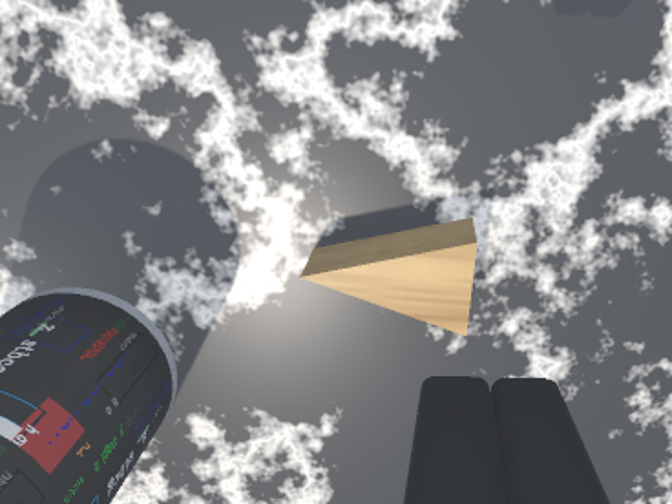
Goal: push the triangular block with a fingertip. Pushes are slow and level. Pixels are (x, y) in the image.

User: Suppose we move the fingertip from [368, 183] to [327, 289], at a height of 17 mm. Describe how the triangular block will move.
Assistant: It slides, and turns counterclockwise by about 35° (seen from above).
